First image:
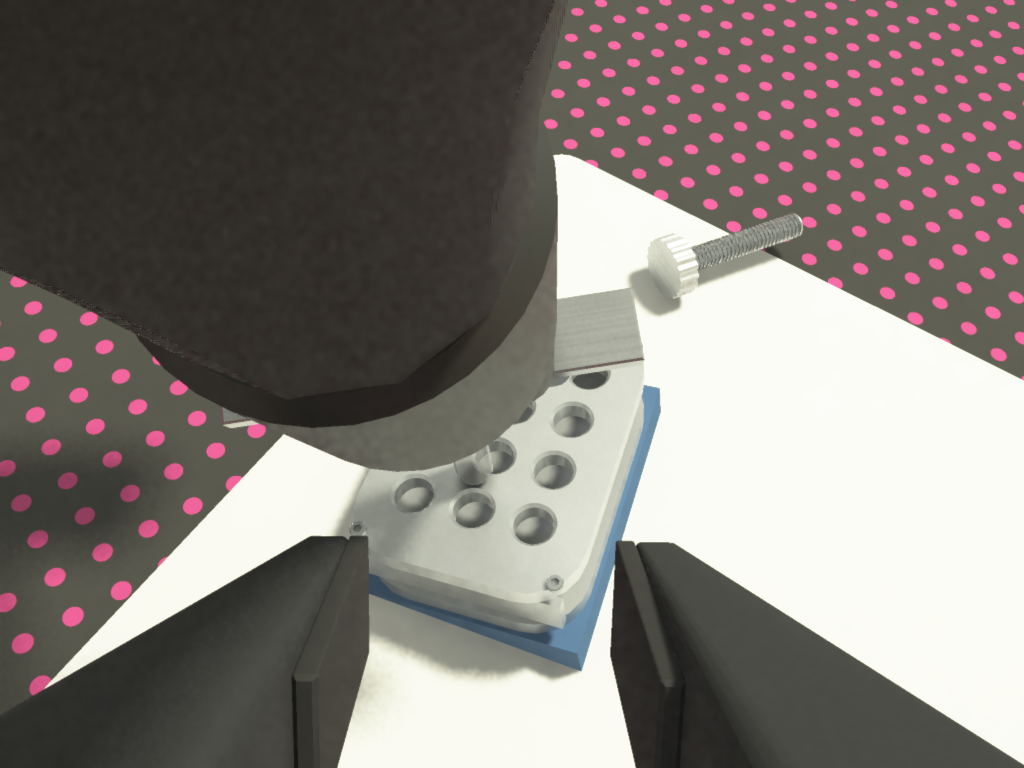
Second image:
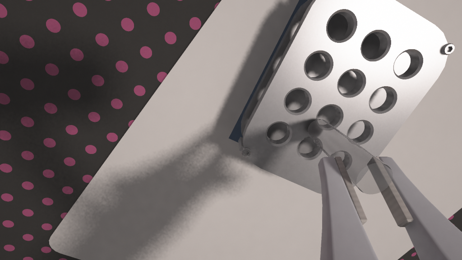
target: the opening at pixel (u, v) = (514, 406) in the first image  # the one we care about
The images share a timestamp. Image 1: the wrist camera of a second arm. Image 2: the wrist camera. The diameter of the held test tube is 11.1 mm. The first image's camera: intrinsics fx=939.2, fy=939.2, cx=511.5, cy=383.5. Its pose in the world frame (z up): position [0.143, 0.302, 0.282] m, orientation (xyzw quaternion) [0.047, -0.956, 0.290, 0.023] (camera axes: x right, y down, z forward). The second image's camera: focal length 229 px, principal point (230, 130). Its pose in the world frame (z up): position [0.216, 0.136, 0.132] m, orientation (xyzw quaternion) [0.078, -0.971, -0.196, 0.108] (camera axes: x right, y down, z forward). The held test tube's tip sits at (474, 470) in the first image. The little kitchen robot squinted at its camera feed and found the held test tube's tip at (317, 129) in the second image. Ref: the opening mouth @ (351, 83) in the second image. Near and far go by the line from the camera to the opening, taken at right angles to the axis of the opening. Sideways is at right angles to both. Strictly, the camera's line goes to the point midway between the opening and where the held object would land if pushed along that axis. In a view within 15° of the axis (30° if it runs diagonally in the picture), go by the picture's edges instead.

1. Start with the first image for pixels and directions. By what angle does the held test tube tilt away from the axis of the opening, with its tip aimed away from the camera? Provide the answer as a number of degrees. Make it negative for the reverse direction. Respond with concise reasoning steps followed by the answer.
If it were straight, the held test tube would be seen about 33° from end-on
It's seen about 33° from end-on
Its tail end leans 33 - 33 = 0°
Answer: 0
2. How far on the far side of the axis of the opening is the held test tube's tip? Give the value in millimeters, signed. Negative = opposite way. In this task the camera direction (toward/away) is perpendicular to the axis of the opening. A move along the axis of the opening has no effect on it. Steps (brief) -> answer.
The first image: tip at (474, 470), opening at (514, 406)
The second image: tip at (317, 129), opening at (351, 83)
Let g be the gap along the axis, d the offset away from the first image's camera, and s the offset to the right in the first image
s ≈ -15.8 mm
In the first image it looks -16.5 mm out along the axis: 0.59 g + 0.81 d + 0.04 s = -16.5
In the second image it looks 25.2 mm across the axis (down is positive): -0.95 d - 0.32 s = 25.2
Solving: g = 2.2 mm, d = -21.2 mm
Answer: -21.2
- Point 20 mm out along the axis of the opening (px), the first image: (507, 367)
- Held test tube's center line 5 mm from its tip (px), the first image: (472, 461)
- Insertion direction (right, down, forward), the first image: [0.11, 0.60, 0.79]
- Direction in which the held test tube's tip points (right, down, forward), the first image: [0.11, 0.60, 0.79]
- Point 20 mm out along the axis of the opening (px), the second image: (377, 90)
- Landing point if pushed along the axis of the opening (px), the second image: (316, 127)
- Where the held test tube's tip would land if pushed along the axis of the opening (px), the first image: (475, 474)
